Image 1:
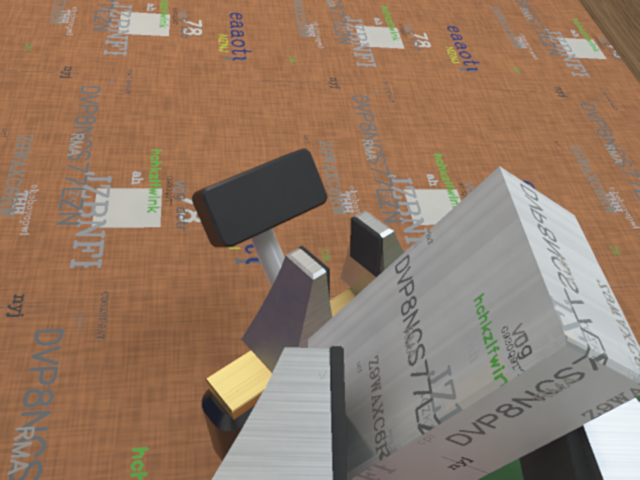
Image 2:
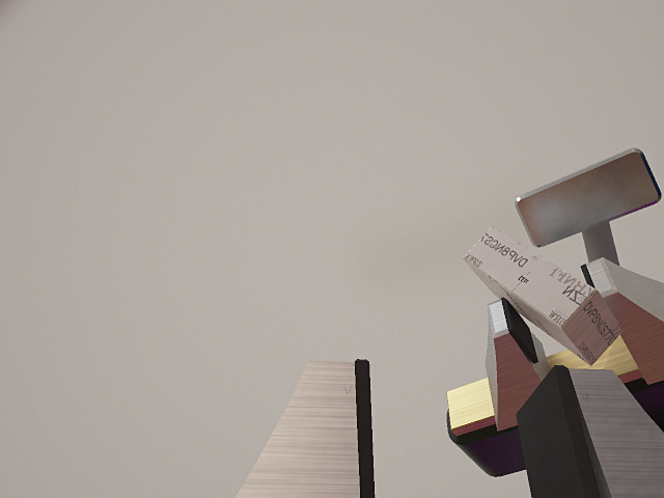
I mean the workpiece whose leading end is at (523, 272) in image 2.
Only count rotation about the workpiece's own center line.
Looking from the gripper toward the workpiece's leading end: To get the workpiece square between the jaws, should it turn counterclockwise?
yes

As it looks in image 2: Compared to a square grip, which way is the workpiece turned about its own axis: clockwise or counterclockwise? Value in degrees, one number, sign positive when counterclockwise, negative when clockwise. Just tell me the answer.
+31.2

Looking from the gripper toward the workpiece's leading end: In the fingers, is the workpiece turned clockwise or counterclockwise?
clockwise

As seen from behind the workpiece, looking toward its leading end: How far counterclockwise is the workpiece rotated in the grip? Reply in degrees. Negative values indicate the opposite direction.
-31.2
